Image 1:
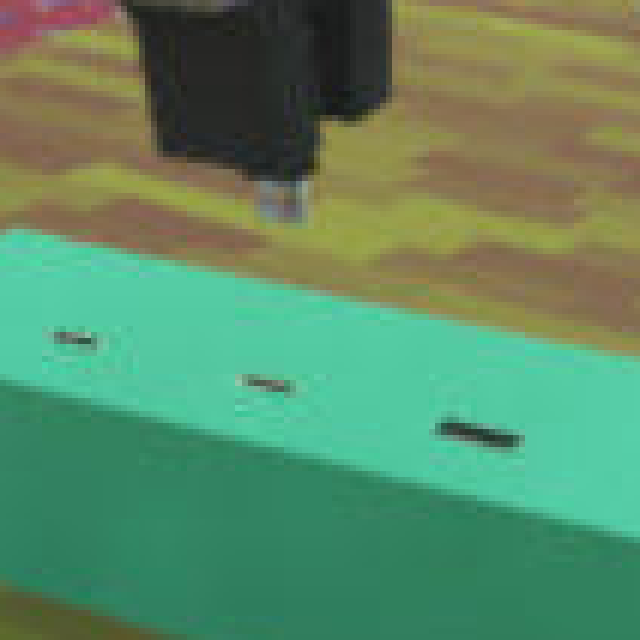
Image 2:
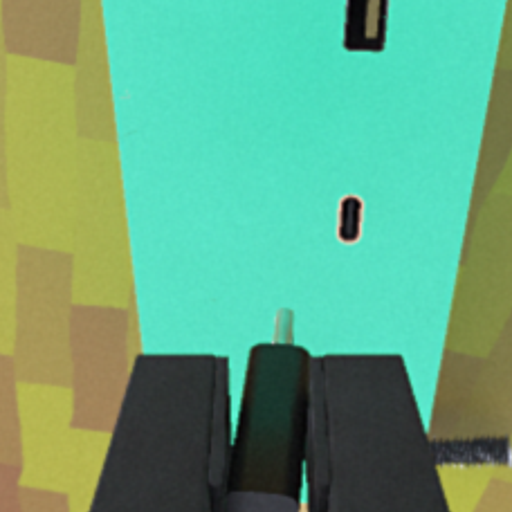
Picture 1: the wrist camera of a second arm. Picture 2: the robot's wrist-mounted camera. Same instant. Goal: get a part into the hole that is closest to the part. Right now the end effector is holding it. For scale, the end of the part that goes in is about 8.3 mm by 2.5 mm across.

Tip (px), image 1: (282,221)
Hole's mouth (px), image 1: (266,384)
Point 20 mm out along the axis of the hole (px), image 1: (262,256)
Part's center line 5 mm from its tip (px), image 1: (279,188)
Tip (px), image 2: (285,327)
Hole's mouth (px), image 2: (350,219)
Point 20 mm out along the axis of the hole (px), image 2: (348,309)
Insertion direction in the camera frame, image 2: [0.09, -0.58, 0.81]
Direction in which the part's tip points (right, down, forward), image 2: [0.11, -0.62, 0.77]
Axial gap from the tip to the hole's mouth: 22.3 mm
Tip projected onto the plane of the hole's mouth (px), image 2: (296,226)
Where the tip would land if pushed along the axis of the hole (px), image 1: (285,362)

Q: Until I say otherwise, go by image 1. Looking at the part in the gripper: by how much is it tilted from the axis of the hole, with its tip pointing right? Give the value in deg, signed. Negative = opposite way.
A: 2.4

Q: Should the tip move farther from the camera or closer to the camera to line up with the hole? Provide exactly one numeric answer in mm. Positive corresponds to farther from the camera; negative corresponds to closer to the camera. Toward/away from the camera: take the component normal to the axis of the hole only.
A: -8.1

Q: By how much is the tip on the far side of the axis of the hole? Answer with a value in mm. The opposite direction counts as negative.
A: 8.1
